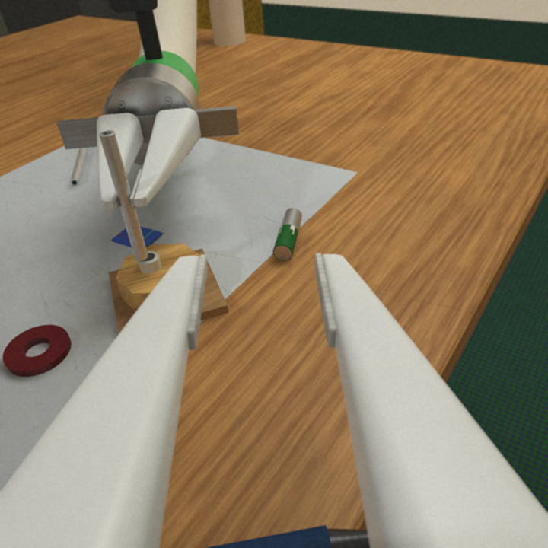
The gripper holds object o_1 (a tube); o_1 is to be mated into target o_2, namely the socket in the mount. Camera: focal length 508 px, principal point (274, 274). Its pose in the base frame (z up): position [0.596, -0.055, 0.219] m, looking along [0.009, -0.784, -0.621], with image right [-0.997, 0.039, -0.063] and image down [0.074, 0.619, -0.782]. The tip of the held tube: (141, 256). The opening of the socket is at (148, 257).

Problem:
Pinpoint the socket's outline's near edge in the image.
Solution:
(149, 260)
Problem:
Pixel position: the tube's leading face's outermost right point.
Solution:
(147, 255)
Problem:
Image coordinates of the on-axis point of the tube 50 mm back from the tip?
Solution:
(121, 185)
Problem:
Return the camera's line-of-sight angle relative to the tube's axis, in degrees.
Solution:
56.1°
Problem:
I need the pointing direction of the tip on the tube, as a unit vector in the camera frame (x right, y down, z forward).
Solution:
[0.06, 0.78, 0.62]
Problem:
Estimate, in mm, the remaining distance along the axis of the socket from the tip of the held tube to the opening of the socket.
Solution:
2.7 mm
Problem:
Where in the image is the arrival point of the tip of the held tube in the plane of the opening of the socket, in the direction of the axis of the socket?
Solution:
(142, 260)
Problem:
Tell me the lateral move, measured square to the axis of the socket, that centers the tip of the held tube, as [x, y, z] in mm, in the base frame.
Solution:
[-3.1, -2.9, 0.0]
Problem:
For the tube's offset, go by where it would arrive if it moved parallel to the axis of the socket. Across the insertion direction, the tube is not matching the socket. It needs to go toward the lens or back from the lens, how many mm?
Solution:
Back from the lens, 1.8 mm.
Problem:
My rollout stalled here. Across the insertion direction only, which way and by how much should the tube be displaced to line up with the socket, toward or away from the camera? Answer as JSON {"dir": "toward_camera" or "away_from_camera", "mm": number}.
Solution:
{"dir": "away_from_camera", "mm": 1.8}
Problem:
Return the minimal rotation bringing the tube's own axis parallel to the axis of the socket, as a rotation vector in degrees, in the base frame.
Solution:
[0, 0, 0]
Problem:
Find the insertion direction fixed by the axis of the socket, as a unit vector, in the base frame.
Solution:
[0.00, 0.00, -1.00]
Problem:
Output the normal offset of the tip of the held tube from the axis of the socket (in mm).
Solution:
4.2 mm
